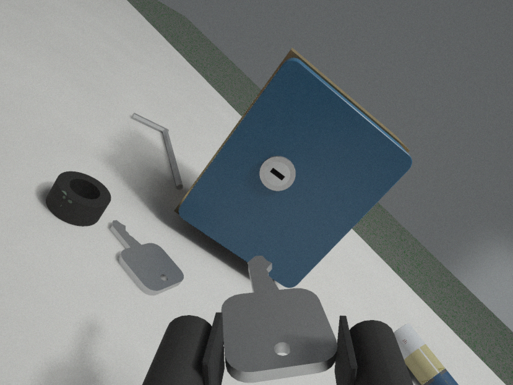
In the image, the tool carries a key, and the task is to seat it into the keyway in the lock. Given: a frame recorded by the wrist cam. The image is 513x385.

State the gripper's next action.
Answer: Tilt the key's rear end 13.8 deg to the left, pivoting on its tip. Turn it 36.5 deg clockwise, as seen from its rear end. Shift the key 1.7 mm to the right and 1.4 mm away from the viewer. Then slide it straight in.
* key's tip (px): (258, 258)
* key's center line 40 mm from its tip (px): (282, 354)
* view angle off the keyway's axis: 19.2 deg
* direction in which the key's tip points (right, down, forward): [-0.19, -0.46, 0.87]
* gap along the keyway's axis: 89.1 mm
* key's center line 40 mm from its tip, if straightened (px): (242, 349)
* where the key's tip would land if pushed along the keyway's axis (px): (274, 171)
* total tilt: 13.8 deg
